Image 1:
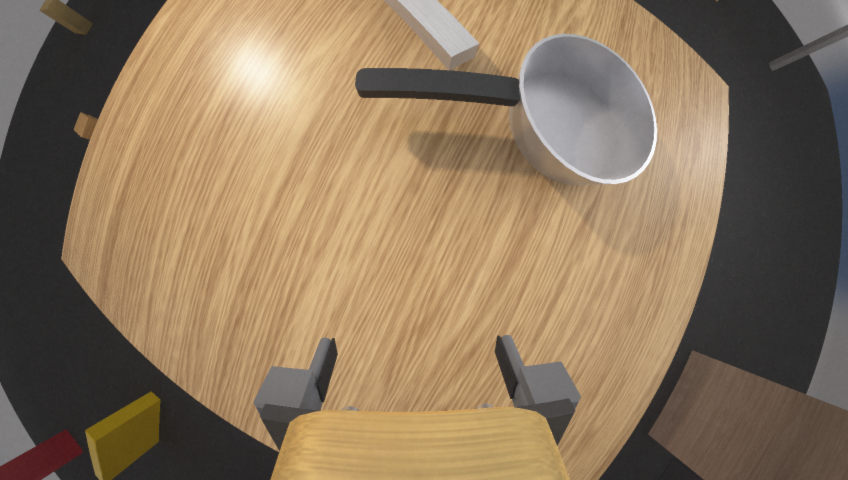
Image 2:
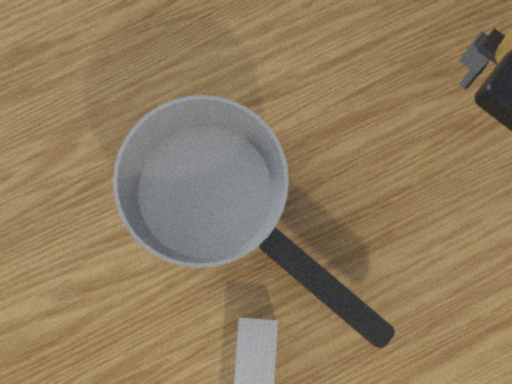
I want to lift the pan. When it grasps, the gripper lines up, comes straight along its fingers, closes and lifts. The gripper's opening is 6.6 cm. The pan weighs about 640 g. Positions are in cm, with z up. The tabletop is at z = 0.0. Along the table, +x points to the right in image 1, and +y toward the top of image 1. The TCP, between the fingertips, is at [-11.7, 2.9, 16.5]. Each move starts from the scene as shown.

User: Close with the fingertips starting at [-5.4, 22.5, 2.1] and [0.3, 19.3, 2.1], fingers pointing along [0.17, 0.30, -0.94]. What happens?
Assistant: A finger hits the pan on the way in.

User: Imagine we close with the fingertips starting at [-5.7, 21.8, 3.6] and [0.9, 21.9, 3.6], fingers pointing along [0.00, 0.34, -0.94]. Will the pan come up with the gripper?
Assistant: No.

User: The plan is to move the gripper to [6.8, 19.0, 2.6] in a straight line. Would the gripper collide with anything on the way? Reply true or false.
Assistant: true
